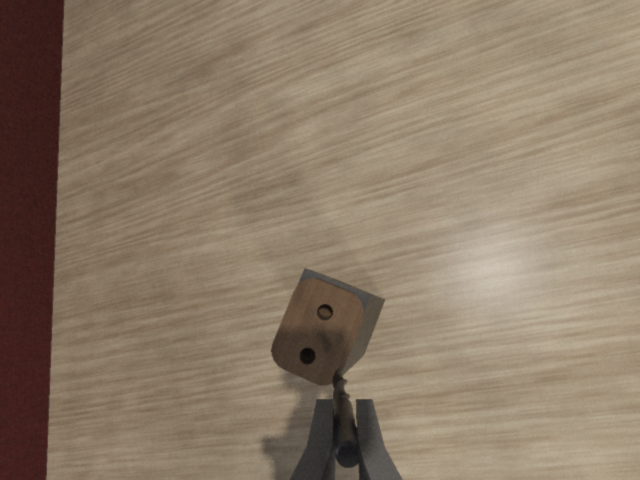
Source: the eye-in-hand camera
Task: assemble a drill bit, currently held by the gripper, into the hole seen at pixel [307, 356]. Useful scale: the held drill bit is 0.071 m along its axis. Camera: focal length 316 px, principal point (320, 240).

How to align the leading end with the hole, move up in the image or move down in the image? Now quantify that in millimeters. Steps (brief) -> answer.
Leading end at (339, 373), hole at (307, 356)
Gap along the axis ≈ 9.7 mm
Pushed straight in, it lands at (339, 368)
Its miss has a component of 11.6 px down in the image
Scale that way ≈ 1.97 px/mm
Offset = 11.6 / 1.97 = 5.9 mm
Final answer: Up, 5.9 mm
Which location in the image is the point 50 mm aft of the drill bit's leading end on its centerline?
(344, 419)
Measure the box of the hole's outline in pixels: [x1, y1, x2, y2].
[299, 347, 315, 364]
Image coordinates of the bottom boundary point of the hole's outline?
(307, 364)
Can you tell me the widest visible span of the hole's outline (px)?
17 px
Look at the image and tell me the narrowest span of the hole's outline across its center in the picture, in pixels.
16 px
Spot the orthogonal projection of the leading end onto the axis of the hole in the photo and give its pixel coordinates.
(305, 360)
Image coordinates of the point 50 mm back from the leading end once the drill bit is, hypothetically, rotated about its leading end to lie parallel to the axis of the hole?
(339, 418)
